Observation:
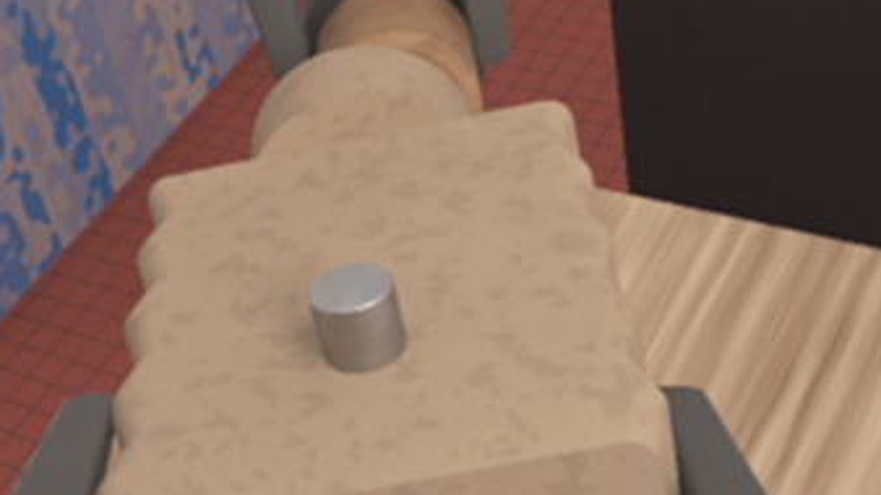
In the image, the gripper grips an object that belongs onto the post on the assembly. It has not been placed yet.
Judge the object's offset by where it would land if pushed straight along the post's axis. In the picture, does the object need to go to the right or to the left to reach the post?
It needs to go to the right.
